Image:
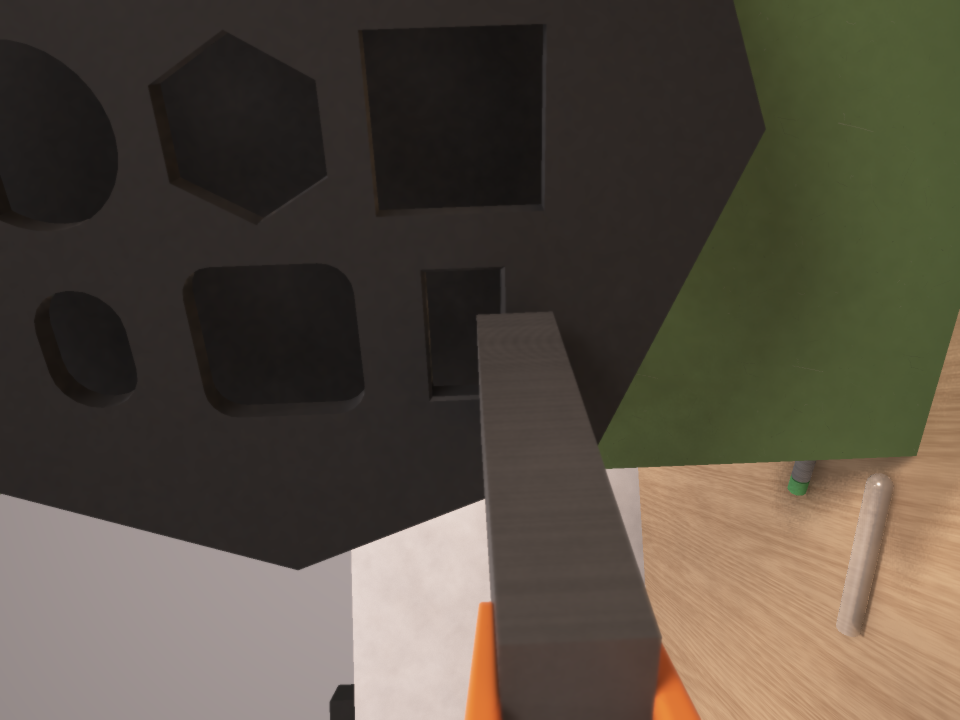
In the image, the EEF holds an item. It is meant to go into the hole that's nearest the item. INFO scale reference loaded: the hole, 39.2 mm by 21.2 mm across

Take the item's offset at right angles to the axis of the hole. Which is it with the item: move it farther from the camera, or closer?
Move it closer to the camera, 11.2 mm.

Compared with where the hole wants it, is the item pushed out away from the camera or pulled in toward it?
Pushed out

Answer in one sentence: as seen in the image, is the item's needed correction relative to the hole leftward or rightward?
Its needed correction is leftward.

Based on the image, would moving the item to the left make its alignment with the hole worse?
No
